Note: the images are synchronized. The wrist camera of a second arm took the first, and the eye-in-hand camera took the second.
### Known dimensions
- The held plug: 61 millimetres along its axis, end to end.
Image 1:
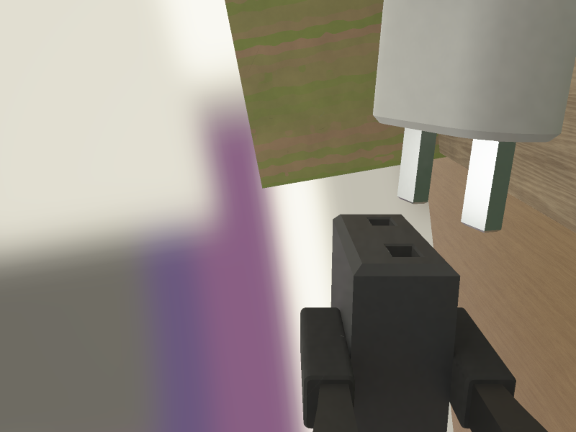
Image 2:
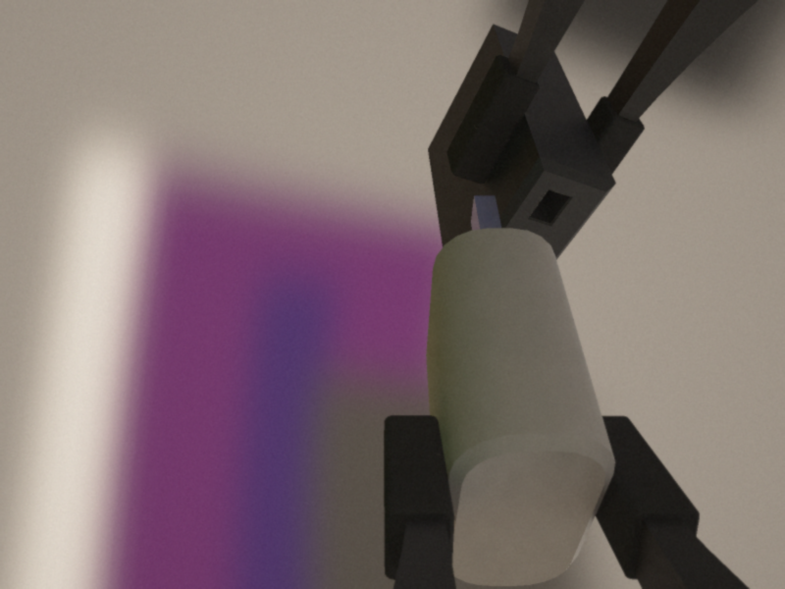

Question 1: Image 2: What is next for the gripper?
Swing the held plug's rear end 3.0° farther from the camera, pivoting on its tip. Roll it 21.5° clockwise, as seen from its rear end. Shift the held plug 10 mm right and 6 mm farther from the camera. Then guide it straight in.

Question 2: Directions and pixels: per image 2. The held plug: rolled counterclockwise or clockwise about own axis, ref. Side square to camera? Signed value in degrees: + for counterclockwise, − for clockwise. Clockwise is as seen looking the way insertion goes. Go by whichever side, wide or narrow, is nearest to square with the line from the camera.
-12.8
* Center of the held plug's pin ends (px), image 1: (442, 213)
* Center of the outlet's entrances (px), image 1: (391, 234)
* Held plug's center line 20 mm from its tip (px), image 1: (456, 116)
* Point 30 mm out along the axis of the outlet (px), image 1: (398, 85)
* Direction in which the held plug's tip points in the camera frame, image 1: [-0.05, 0.96, 0.26]
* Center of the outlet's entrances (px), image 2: (522, 246)
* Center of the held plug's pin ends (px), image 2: (476, 251)
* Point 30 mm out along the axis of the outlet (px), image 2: (552, 354)
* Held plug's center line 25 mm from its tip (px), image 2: (490, 339)
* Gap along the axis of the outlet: 4 mm
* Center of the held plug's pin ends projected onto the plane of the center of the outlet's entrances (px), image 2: (474, 238)
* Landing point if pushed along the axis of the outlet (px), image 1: (441, 232)
